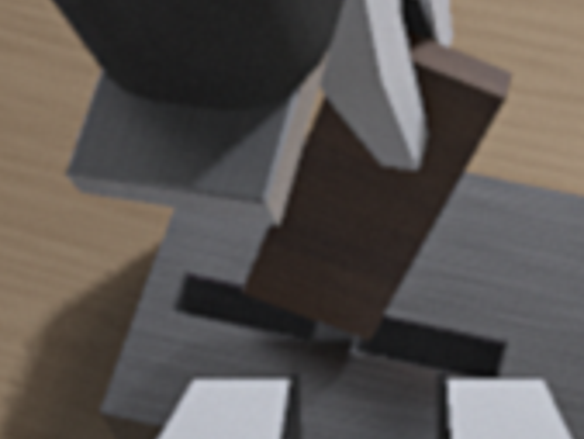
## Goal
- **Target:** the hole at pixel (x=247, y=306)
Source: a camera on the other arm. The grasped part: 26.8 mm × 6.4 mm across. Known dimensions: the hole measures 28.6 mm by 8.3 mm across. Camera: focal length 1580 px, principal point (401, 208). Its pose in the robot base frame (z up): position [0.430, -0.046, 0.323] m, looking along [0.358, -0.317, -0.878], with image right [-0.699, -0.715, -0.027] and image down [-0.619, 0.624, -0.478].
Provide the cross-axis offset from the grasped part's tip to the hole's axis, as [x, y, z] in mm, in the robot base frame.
[11.7, 7.2, 0.0]

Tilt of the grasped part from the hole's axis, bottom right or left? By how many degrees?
21° left

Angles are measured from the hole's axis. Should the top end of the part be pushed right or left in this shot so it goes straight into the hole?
Left.

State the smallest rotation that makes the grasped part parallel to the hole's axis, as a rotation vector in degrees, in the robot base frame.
[-20, 7, 0]

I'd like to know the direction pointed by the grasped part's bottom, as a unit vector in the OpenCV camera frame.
[-0.31, 0.58, 0.75]

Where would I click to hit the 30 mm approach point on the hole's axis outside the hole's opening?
(228, 238)

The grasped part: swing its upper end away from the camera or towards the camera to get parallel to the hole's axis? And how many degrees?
4° towards

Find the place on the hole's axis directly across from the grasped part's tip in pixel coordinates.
(242, 289)

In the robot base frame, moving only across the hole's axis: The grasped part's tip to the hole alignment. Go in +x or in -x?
+x

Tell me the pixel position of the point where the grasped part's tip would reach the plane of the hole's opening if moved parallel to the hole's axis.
(312, 321)

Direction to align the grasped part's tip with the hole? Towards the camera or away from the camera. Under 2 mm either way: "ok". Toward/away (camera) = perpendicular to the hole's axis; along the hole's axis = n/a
away

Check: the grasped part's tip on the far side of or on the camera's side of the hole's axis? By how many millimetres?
6.4 mm to the camera's side

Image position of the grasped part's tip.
(309, 304)

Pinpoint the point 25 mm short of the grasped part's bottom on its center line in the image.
(345, 231)

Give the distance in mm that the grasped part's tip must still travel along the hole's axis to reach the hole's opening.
7.9 mm

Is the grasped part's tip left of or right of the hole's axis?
right

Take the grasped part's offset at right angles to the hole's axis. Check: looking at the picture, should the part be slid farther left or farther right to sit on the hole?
Farther left

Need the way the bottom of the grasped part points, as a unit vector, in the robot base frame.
[0.12, 0.35, -0.93]

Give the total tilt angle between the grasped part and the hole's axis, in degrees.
22
